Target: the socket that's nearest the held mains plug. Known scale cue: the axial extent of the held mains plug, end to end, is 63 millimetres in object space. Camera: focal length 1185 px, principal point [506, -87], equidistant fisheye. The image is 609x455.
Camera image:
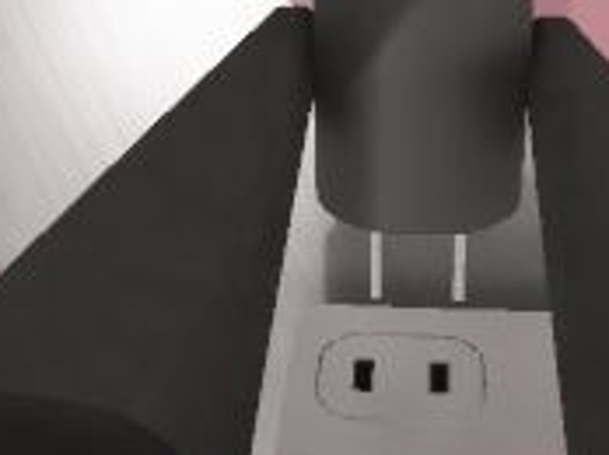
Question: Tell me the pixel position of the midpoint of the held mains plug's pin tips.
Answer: [417, 289]
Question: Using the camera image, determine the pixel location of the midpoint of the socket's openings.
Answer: [401, 376]
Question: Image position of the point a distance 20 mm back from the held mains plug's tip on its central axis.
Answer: [419, 180]
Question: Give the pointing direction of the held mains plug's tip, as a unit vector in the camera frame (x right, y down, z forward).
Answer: [-0.05, 0.95, 0.29]
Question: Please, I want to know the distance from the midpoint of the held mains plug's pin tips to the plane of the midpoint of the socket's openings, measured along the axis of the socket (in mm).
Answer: 20.6
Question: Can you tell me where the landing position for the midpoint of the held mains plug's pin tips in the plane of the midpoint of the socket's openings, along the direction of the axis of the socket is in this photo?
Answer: [414, 385]
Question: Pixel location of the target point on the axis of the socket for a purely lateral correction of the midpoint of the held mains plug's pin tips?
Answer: [403, 281]
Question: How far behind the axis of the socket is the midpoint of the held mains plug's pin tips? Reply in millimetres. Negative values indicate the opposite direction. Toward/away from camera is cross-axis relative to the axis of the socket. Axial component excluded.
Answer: -2.0
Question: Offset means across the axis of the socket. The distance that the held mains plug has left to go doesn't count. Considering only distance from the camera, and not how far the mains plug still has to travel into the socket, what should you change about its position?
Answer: Move it farther from the camera
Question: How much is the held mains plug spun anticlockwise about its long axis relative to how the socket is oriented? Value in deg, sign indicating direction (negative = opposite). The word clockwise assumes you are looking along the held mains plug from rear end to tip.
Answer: 0
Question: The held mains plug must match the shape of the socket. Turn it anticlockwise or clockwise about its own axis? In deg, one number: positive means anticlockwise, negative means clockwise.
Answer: 0
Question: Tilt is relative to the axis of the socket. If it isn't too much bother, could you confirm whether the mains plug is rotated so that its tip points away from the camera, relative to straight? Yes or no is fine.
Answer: No
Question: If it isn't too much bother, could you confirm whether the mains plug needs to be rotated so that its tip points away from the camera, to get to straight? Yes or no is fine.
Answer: Yes
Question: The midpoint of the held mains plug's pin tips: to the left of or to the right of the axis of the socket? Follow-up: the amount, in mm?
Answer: 2.2 mm right
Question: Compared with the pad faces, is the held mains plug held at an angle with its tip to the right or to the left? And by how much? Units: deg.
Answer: 1 degree right
